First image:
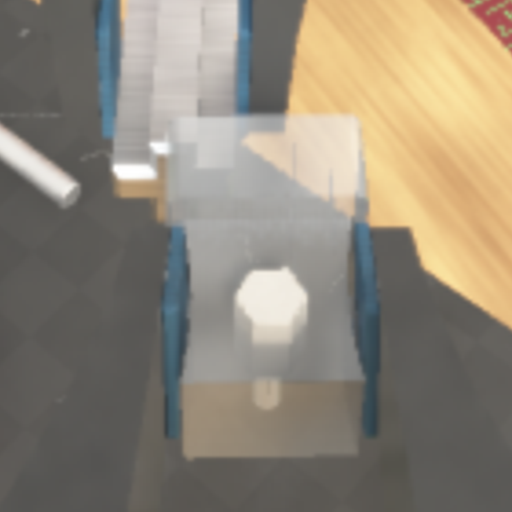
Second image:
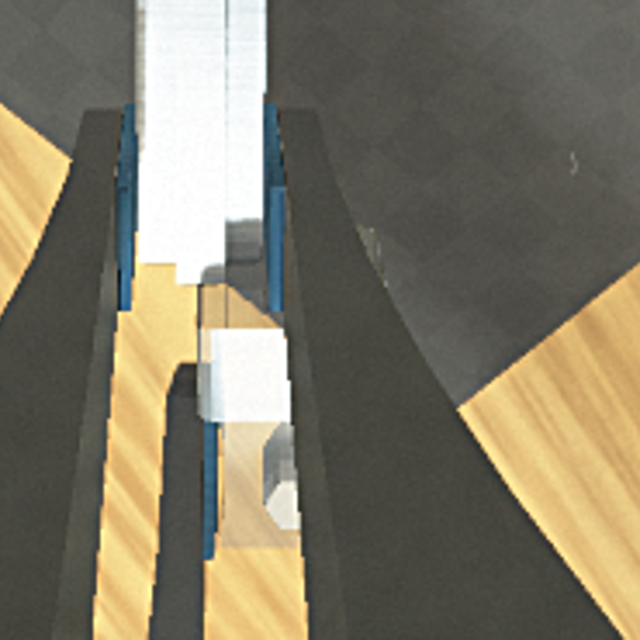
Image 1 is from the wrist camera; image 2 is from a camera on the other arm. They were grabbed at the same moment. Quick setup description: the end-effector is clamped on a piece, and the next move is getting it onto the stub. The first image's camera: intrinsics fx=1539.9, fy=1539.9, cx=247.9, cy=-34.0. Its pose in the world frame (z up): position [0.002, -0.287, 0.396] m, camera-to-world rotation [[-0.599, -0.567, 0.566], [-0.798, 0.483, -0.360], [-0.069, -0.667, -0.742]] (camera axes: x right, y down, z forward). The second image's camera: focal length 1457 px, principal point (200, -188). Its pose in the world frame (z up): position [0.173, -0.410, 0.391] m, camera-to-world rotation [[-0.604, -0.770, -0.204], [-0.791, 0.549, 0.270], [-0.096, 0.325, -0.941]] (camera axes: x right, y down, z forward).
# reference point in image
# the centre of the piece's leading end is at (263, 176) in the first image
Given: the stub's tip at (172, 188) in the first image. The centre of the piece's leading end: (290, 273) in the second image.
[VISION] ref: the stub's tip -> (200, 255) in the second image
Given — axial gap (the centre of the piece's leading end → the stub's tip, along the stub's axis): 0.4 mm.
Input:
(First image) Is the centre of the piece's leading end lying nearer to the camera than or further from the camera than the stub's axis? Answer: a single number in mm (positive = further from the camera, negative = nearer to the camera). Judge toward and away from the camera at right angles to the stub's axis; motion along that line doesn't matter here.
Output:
-3.2
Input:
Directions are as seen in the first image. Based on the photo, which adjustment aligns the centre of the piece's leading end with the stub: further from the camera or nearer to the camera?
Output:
further
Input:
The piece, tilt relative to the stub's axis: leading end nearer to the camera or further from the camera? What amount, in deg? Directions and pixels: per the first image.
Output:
0 degrees
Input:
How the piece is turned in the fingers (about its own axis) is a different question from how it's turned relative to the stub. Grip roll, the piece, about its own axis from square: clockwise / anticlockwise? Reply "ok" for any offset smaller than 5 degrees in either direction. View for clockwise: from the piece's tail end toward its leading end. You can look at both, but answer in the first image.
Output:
ok
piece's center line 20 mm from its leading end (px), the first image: (268, 320)
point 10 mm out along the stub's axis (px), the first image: (169, 256)
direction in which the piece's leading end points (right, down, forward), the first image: [-0.02, -0.68, 0.73]
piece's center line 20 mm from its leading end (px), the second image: (292, 419)
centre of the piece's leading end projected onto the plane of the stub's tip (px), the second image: (290, 270)
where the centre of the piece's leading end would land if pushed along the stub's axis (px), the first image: (263, 173)
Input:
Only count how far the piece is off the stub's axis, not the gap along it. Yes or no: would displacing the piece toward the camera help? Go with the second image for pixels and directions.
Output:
No
